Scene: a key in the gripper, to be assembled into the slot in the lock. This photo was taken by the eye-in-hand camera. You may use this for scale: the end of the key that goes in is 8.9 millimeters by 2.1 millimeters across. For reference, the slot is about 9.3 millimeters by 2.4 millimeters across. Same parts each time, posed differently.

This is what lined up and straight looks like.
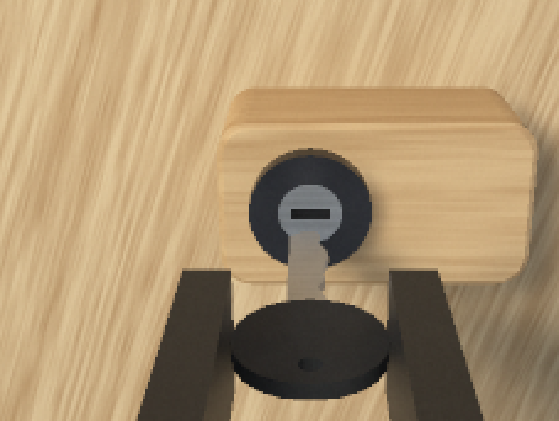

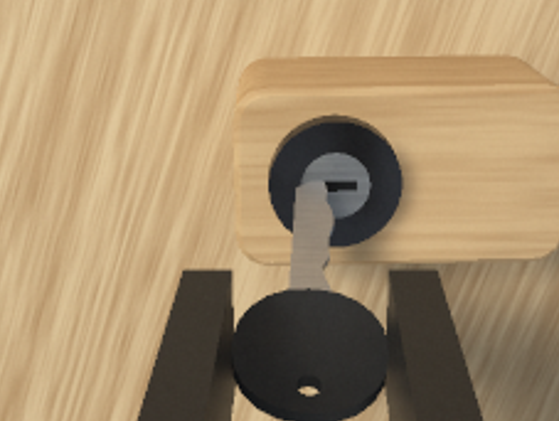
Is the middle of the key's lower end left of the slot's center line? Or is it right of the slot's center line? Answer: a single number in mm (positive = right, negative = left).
-4
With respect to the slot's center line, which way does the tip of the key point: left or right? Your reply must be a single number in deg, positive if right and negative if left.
7.3
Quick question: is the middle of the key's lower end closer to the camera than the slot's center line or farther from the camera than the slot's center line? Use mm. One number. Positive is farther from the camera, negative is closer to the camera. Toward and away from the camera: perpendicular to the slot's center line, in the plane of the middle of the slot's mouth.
-1
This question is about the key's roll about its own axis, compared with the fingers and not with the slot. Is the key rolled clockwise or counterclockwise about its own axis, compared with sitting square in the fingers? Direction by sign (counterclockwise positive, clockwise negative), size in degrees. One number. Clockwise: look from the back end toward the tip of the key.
-3.2
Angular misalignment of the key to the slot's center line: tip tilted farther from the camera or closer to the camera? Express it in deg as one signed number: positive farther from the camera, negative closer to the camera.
-18.8
